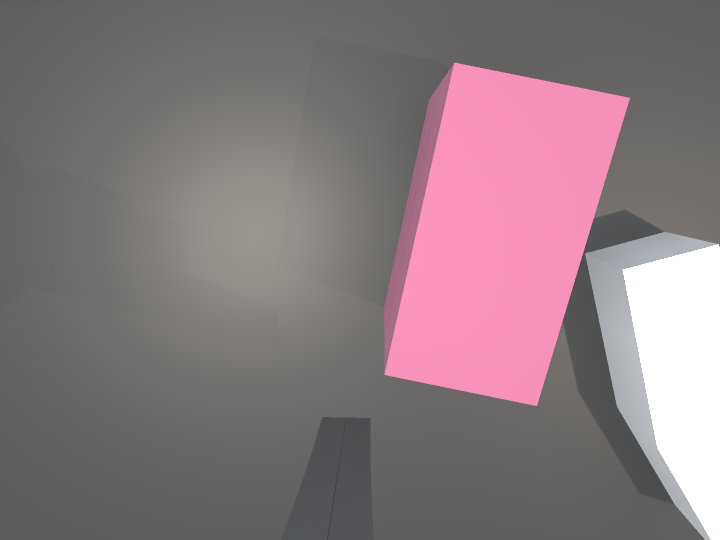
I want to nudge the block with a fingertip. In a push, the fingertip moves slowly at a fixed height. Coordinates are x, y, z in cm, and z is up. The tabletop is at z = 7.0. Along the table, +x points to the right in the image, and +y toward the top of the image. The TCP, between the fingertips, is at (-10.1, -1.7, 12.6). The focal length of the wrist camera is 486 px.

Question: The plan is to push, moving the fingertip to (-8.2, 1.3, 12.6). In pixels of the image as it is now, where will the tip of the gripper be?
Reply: (417, 335)

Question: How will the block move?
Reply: It slides along with almost no turn.

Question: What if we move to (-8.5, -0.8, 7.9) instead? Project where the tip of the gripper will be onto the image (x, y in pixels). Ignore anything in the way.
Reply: (399, 345)

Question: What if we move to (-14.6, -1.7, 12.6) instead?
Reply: (192, 431)
